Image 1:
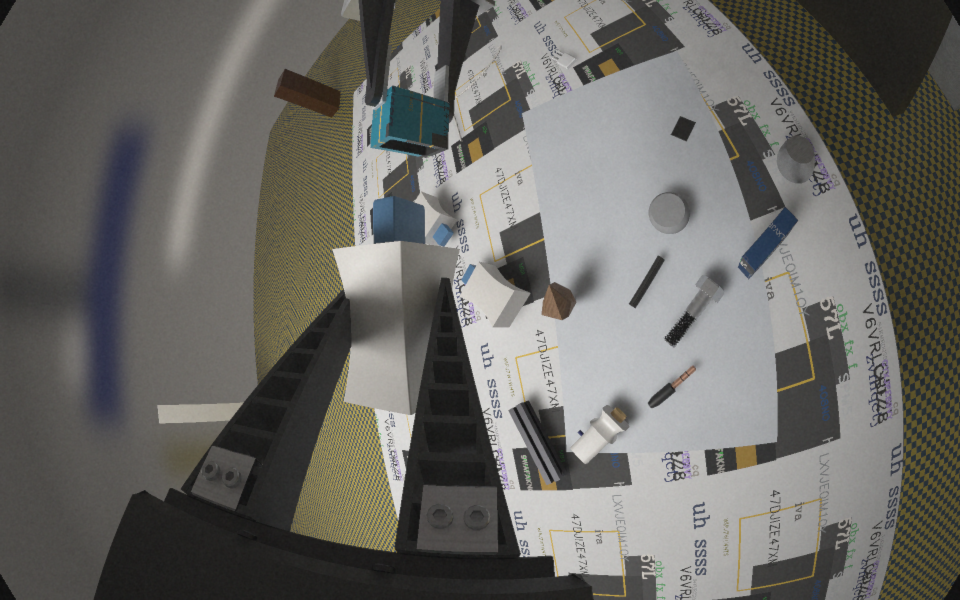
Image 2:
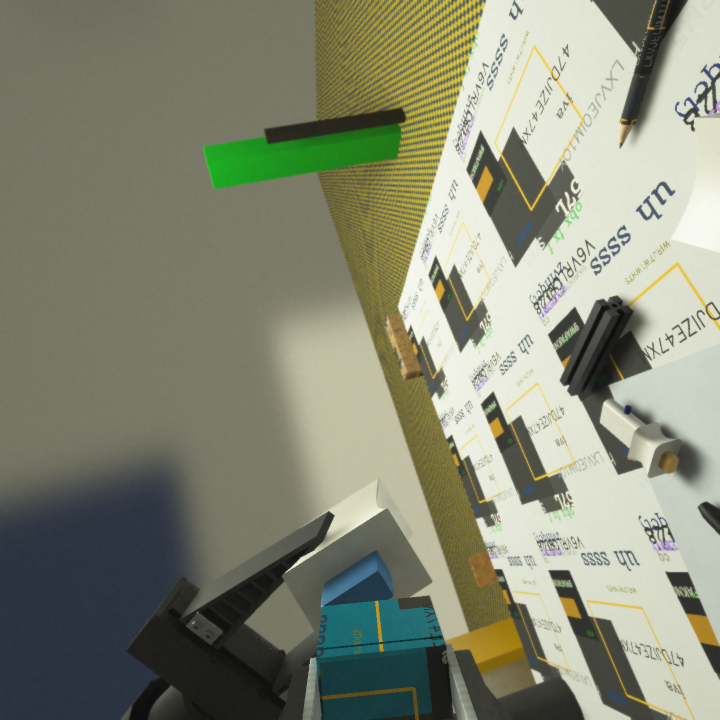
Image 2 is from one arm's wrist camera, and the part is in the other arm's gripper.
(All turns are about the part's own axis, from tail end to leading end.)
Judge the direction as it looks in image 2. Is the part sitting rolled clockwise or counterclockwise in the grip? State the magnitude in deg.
Clockwise, 21°

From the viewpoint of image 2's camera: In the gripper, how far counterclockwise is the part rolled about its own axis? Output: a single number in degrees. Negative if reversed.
-21

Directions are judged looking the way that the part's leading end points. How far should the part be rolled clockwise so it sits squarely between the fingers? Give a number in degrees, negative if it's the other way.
21

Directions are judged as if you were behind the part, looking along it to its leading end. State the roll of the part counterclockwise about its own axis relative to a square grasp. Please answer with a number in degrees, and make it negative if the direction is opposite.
21
